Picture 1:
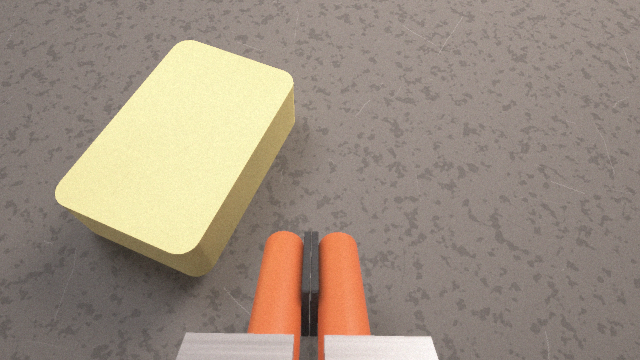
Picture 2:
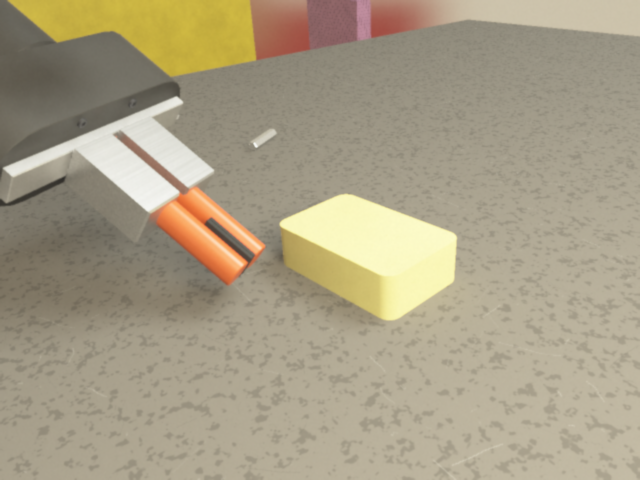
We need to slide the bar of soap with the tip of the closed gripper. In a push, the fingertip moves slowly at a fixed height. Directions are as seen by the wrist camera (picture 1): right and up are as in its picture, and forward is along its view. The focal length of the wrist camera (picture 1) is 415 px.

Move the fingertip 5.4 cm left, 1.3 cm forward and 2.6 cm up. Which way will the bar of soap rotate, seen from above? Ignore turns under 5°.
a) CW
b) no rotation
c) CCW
a

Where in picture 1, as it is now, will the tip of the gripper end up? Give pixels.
[161, 172]

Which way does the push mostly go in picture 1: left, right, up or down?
left

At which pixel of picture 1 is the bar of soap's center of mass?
[192, 149]

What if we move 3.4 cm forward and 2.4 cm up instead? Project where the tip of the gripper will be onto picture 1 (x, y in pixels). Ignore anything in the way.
[312, 179]

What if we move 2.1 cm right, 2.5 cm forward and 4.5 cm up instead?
[367, 124]
